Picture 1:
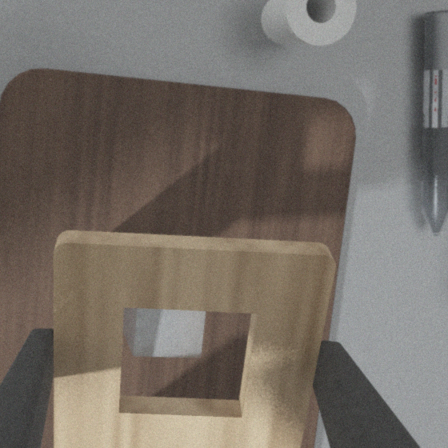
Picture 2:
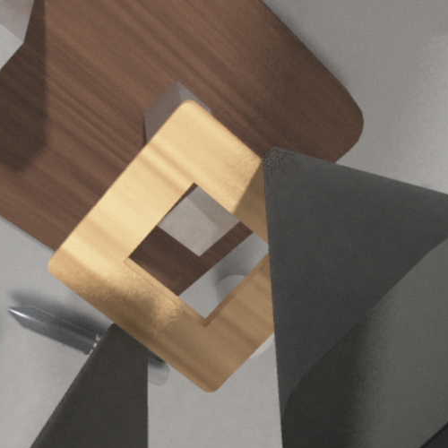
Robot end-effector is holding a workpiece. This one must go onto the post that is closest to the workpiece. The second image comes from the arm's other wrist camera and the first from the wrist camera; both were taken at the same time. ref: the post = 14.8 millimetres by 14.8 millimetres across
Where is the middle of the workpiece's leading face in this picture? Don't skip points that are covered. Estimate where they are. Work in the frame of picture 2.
(199, 249)

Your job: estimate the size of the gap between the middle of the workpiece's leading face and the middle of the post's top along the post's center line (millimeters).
12.0

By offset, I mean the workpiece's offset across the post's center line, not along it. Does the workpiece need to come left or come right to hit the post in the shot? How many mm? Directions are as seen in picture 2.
Right, 1.1 mm

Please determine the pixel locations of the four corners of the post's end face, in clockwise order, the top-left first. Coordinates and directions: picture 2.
(156, 224), (199, 185), (241, 219), (199, 256)

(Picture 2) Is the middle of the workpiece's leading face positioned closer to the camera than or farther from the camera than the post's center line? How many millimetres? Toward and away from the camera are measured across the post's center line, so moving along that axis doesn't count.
0.7 mm closer

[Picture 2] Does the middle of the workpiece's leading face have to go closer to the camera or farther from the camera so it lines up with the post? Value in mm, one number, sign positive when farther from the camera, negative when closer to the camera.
0.7

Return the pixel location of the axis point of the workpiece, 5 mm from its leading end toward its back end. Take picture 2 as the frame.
(199, 257)

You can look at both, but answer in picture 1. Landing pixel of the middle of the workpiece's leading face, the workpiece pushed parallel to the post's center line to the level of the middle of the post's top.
(172, 329)

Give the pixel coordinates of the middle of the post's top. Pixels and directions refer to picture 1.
(170, 323)

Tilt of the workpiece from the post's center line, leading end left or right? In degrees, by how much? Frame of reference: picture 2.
3.6° right

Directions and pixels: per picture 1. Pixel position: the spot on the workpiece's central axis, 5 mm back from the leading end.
(185, 364)

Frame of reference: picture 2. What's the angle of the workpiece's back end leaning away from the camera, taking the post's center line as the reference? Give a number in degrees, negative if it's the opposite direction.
-18.3

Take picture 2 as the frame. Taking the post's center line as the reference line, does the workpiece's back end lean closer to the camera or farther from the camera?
Closer

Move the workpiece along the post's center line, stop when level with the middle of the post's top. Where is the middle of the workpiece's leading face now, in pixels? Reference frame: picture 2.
(194, 220)

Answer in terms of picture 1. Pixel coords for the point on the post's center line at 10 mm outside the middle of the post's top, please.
(180, 339)

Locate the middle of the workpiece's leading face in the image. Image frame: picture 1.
(184, 348)

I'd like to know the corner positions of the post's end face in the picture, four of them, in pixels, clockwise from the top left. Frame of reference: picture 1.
(139, 288), (207, 291), (200, 357), (132, 356)

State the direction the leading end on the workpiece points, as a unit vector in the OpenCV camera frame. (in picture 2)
[0.00, -0.31, 0.95]

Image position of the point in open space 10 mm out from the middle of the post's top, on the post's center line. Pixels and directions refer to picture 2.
(204, 246)

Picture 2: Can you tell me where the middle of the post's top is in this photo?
(199, 222)

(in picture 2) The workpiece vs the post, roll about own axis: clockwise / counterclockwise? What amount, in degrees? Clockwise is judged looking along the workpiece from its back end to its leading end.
3.5° counterclockwise

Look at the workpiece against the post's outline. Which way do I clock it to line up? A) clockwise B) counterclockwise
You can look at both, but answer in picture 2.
A
